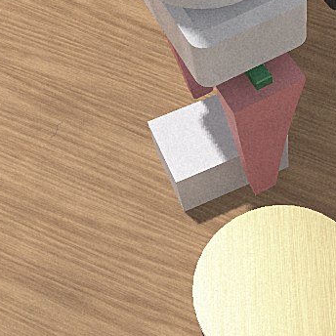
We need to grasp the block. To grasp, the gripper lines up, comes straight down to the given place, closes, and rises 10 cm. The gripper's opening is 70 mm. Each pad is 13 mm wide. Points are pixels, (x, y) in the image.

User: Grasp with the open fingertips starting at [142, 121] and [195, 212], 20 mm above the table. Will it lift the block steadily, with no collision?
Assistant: Yes
